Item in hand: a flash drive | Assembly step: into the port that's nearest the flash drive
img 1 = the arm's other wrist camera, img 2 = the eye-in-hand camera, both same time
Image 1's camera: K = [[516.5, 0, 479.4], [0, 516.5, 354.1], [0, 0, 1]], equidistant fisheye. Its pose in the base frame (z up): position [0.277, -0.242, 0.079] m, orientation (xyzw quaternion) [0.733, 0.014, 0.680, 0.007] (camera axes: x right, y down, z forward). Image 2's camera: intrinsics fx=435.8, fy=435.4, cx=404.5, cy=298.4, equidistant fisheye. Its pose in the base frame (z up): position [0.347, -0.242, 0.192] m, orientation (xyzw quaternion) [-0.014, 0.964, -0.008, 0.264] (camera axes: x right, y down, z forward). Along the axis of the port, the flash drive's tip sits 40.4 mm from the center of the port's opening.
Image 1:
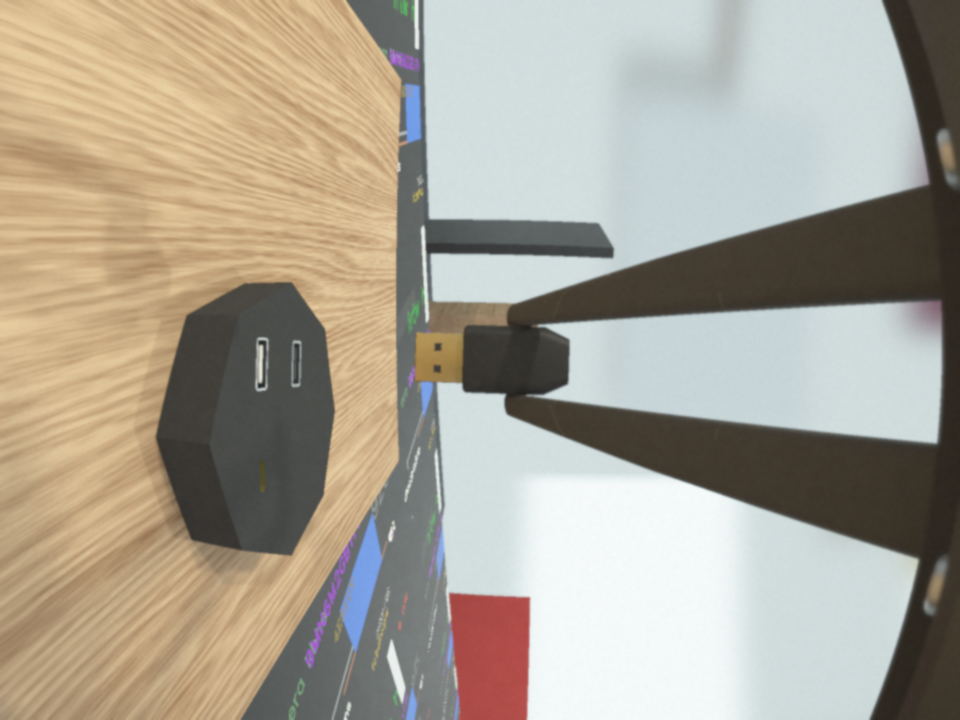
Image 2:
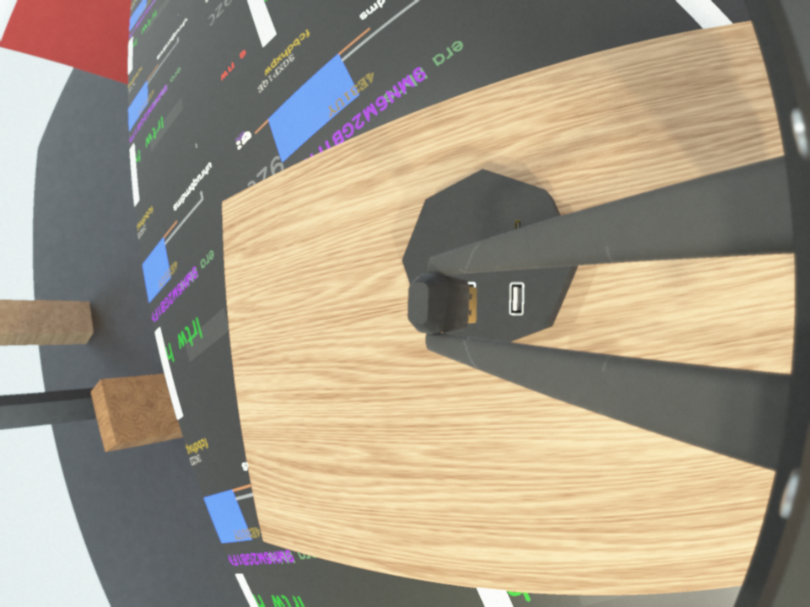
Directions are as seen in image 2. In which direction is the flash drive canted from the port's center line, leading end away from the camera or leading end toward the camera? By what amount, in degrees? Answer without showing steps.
0°

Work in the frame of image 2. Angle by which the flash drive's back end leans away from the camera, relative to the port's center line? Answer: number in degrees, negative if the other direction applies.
0

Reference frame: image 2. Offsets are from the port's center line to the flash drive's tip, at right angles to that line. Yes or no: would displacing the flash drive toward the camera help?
Yes

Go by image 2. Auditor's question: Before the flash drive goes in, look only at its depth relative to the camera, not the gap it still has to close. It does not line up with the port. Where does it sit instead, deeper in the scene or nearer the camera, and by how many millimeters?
Deeper in the scene, 5 mm

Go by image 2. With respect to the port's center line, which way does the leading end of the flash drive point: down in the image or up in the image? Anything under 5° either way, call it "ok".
ok

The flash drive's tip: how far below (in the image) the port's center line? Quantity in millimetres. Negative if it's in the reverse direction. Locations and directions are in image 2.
3

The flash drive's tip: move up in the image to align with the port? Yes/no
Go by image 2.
Yes

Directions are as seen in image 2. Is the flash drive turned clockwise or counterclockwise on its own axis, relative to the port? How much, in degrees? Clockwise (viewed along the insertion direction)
0°
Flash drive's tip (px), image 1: (416, 357)
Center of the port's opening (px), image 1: (261, 364)
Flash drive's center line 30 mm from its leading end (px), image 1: (538, 360)
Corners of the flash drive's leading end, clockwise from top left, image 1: (415, 332), (418, 333), (417, 381), (413, 381)
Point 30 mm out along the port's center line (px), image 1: (370, 368)
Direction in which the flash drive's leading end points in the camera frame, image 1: [-1.00, -0.03, 0.07]
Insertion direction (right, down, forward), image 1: [-1.00, -0.03, 0.07]
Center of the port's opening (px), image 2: (516, 298)
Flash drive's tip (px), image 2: (470, 304)
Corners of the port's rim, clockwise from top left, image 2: (511, 283), (522, 283), (522, 314), (510, 313)
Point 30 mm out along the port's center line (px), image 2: (493, 296)
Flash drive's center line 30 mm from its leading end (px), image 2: (430, 303)
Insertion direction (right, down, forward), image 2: [0.51, 0.02, 0.86]
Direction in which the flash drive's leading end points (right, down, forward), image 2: [0.51, 0.02, 0.86]
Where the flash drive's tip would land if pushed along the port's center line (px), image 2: (505, 305)
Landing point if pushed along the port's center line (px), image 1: (270, 352)
